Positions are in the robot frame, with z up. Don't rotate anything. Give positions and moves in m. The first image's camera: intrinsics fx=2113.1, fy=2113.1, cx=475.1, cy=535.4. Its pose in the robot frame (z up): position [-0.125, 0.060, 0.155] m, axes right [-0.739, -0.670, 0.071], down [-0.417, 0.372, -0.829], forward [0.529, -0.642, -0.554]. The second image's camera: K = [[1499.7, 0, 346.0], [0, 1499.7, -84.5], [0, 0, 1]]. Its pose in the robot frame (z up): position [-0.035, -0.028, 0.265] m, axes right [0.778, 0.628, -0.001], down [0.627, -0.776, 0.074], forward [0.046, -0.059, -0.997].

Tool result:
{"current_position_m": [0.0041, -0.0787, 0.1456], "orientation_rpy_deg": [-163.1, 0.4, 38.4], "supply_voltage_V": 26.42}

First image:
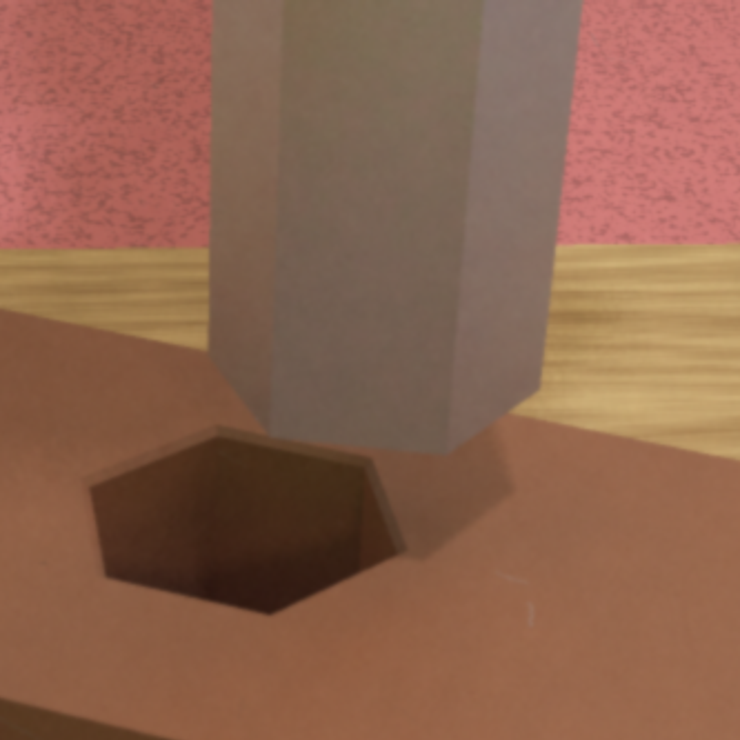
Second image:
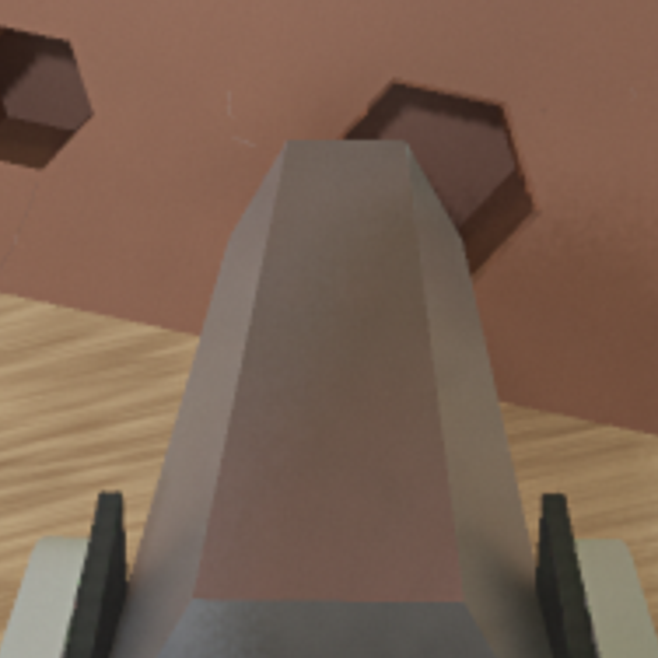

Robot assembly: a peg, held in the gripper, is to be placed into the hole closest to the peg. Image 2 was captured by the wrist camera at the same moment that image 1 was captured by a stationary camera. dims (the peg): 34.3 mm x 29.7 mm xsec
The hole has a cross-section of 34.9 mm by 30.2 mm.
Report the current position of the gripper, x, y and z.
[0.0041, -0.0787, 0.1456]

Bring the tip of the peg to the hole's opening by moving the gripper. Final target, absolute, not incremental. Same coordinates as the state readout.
[0.0121, -0.0679, 0.1291]

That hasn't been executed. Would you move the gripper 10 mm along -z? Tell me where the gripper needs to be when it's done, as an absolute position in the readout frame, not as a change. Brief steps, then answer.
Now at [0.0041, -0.0787, 0.1456]
Move by [0.0000, 0.0000, -0.0100]
x: 0.0041 + 0.0000 = 0.0041
y: -0.0787 + 0.0000 = -0.0787
z: 0.1456 - 0.0100 = 0.1356
Answer: [0.0041, -0.0787, 0.1356]

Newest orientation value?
[-163.1, 0.4, 38.4]
